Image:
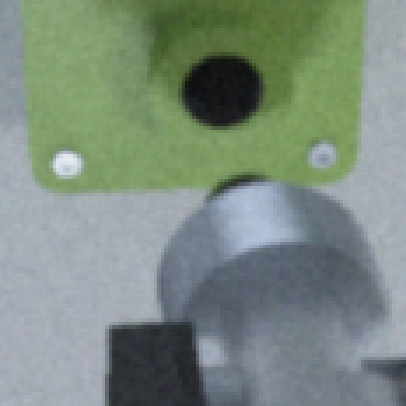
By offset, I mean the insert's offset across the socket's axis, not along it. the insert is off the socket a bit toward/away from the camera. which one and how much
away, 4.4 mm
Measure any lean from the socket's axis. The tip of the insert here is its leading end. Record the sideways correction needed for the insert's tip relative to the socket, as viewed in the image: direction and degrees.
Right, 2°
